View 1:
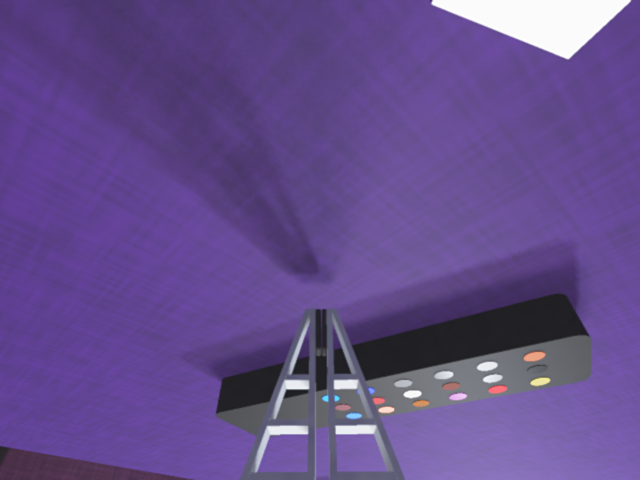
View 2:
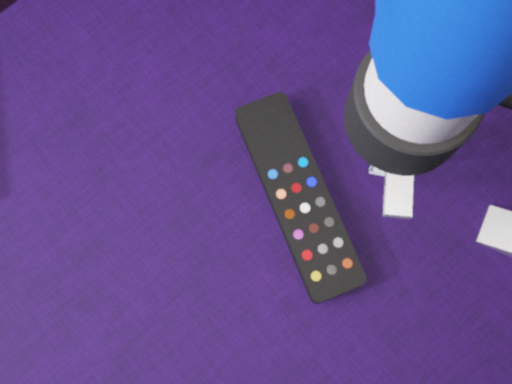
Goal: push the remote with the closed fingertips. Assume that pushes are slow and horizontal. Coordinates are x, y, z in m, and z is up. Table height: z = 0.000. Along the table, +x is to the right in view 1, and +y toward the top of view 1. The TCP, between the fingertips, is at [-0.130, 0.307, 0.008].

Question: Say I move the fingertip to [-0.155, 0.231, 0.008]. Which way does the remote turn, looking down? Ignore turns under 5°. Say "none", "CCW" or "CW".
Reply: CCW

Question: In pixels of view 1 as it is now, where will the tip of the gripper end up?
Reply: [270, 399]

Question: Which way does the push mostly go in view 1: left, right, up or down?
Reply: down

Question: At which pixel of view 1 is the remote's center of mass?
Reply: [382, 379]
